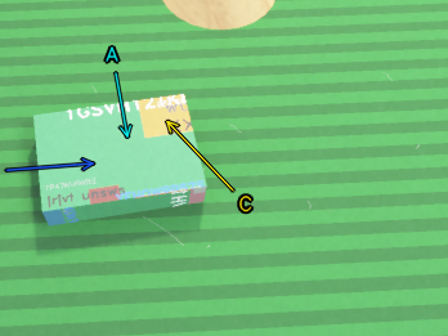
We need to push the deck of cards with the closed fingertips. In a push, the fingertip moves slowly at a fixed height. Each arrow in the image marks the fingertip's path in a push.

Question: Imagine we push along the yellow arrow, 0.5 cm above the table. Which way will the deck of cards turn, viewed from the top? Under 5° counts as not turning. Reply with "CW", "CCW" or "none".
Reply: CCW
